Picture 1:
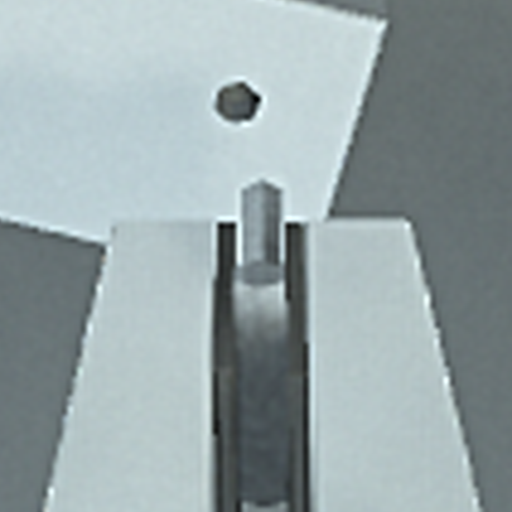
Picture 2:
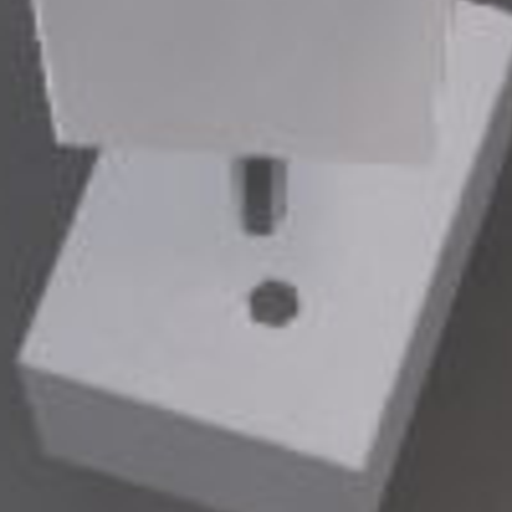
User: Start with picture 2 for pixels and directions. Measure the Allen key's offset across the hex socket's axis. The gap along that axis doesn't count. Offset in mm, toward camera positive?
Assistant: 1.9 mm
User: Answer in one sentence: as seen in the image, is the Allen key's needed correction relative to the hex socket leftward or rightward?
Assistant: Its needed correction is rightward.
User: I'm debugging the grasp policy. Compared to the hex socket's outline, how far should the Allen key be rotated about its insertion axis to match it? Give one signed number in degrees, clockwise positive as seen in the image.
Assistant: 15.5°
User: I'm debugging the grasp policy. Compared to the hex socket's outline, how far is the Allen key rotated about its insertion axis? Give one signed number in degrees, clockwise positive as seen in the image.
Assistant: -15.5°
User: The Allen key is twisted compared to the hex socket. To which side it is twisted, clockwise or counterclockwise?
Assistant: Counterclockwise
